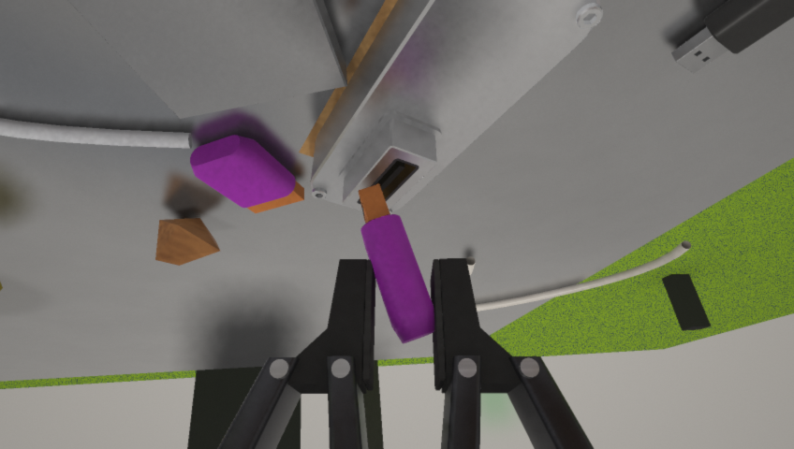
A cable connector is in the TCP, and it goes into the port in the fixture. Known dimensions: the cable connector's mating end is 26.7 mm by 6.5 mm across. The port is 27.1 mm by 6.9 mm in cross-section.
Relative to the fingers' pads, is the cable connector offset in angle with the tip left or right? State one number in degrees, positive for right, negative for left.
-19
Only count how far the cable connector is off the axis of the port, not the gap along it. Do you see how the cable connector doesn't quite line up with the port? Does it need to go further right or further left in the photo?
It needs to go further right.
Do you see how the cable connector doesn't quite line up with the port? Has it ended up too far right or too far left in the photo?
It's ended up too far left.
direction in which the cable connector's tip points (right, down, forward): [-0.33, -0.90, 0.28]
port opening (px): (386, 185)
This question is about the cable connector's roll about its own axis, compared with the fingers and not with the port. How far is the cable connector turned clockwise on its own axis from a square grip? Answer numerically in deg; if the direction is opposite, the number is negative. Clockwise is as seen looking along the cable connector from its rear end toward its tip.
1
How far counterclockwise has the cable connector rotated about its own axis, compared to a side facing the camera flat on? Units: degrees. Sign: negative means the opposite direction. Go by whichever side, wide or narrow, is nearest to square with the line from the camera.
-4
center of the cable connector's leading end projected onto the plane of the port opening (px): (371, 182)
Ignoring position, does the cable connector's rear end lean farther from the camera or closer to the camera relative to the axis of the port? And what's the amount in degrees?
farther, 11°
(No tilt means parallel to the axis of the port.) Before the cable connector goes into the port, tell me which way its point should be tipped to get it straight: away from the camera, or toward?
Away
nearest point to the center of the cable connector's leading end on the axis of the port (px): (385, 205)
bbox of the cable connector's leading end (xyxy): [357, 183, 381, 218]
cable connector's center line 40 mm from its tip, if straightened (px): (366, 325)
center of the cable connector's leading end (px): (370, 202)
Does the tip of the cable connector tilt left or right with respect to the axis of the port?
left
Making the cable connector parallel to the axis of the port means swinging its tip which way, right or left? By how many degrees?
right, 20°
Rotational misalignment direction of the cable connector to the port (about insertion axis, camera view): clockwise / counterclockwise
counterclockwise
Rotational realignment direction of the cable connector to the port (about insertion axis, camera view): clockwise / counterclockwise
clockwise
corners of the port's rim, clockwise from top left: (397, 160), (416, 167), (376, 207), (359, 202)
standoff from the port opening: 7.7 mm
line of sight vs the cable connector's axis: 70°
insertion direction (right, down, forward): [0.00, -0.87, 0.50]
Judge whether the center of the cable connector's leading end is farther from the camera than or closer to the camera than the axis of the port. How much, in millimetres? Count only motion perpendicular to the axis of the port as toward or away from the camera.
closer, 1.4 mm
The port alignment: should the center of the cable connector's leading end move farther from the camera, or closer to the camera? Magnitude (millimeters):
farther, 1.4 mm
